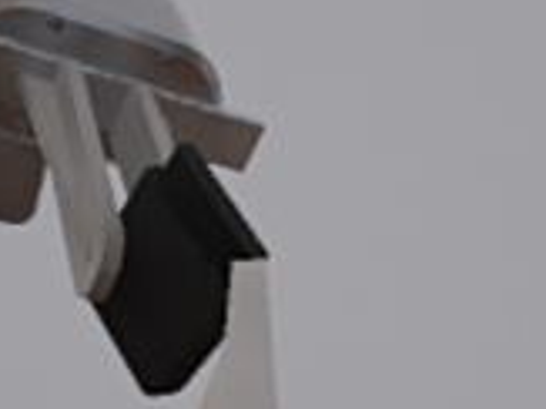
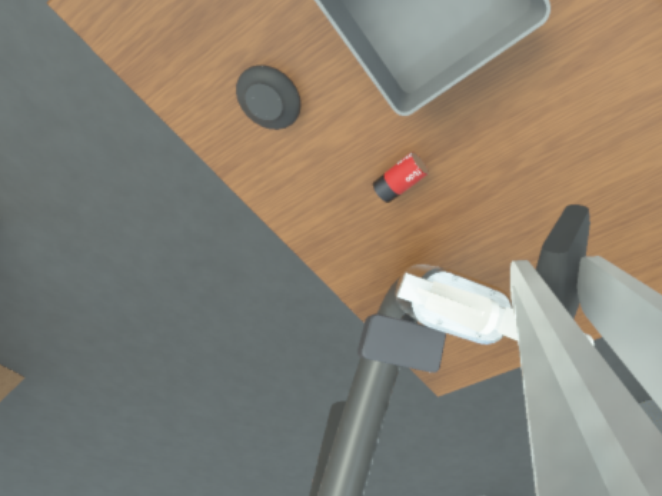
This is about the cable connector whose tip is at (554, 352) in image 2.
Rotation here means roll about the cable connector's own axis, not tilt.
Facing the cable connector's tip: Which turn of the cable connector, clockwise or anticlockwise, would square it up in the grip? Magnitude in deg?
Clockwise, 28 degrees

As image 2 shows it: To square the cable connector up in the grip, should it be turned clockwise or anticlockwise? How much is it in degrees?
Anticlockwise, 28 degrees

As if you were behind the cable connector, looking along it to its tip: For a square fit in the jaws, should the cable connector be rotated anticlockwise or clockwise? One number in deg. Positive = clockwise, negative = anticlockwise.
-28

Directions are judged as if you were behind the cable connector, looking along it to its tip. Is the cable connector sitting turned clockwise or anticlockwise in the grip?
Clockwise
